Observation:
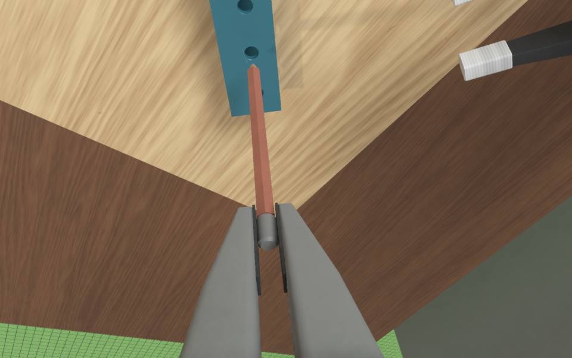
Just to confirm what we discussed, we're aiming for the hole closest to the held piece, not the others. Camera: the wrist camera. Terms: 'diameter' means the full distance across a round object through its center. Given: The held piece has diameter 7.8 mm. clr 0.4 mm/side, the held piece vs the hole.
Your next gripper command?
It's lined up and straight, so slide it straight in.
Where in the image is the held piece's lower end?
(252, 63)
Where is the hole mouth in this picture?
(251, 53)
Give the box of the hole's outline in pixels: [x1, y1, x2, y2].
[244, 46, 258, 59]
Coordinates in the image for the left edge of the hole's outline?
(244, 54)
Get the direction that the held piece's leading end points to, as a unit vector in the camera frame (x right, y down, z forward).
[-0.10, -0.70, 0.71]
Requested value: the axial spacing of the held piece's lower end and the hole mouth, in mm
12.9 mm
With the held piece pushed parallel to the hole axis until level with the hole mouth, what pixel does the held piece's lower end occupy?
(251, 53)
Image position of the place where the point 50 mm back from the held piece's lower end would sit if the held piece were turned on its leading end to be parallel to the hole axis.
(259, 113)
